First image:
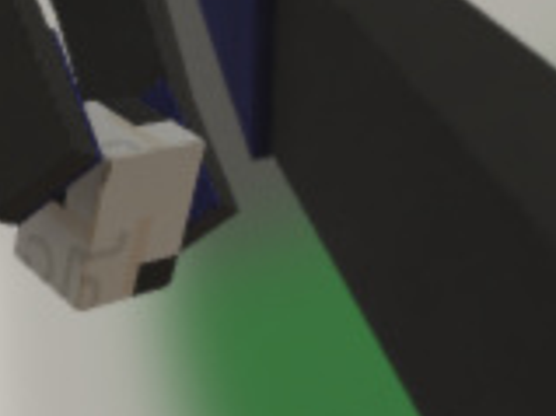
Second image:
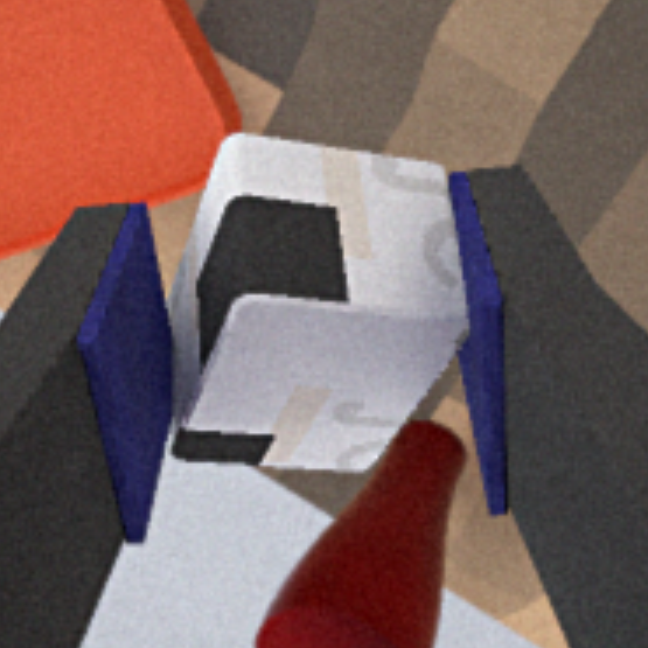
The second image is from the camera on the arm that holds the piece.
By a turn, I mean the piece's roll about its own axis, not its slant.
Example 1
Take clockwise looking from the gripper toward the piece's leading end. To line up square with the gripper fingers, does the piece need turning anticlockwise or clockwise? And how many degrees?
23° anticlockwise

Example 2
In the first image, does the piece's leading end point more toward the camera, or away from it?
Toward

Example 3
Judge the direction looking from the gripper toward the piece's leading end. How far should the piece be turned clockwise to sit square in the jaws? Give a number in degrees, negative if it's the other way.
-23

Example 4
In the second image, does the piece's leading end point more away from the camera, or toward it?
Away

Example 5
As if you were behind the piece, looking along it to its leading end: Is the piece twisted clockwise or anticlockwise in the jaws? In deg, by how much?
23° clockwise
